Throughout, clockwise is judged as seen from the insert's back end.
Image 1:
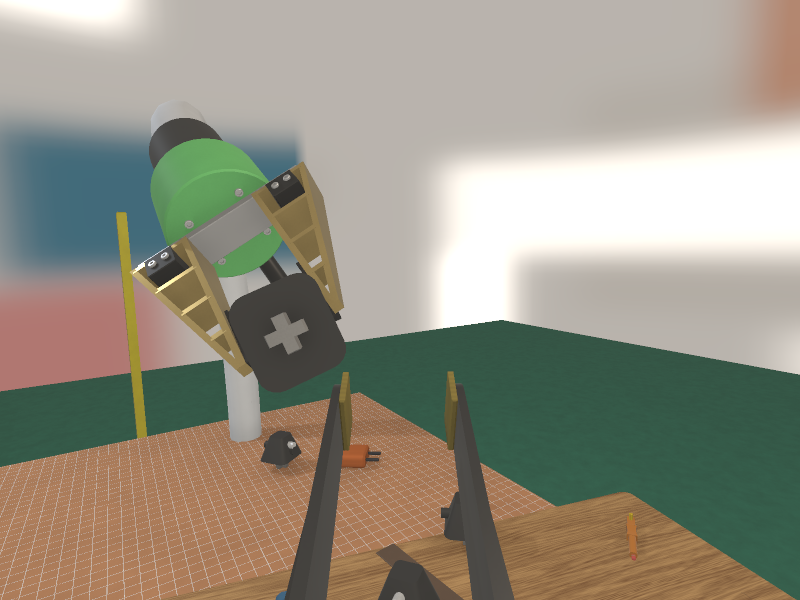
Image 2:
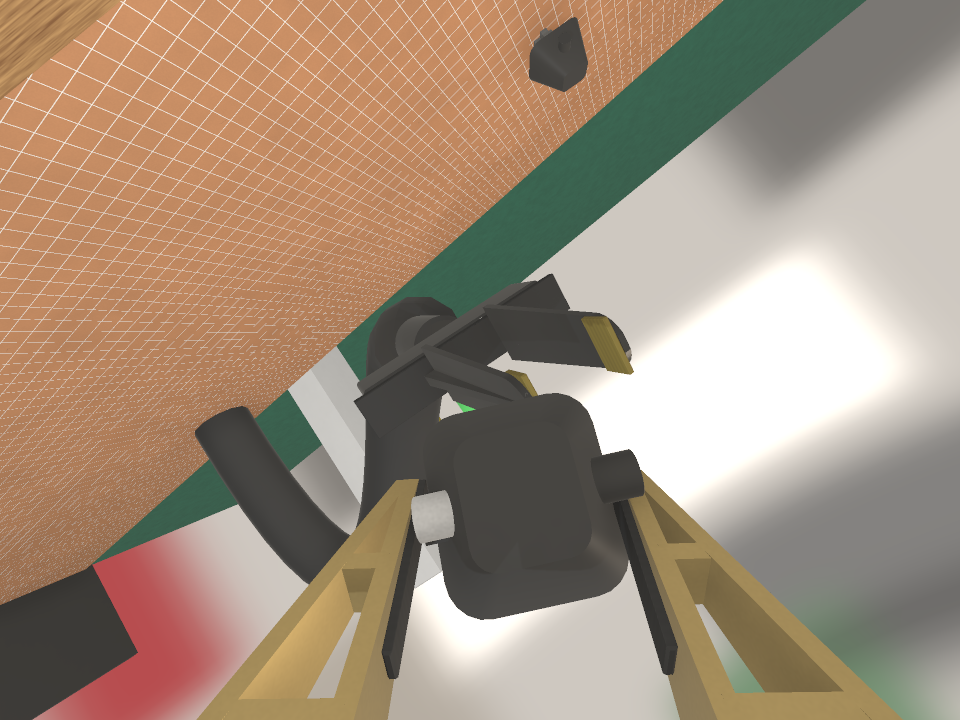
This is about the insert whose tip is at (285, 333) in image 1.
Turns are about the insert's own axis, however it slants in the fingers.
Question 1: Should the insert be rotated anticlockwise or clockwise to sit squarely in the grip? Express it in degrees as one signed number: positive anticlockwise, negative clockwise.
-10.0
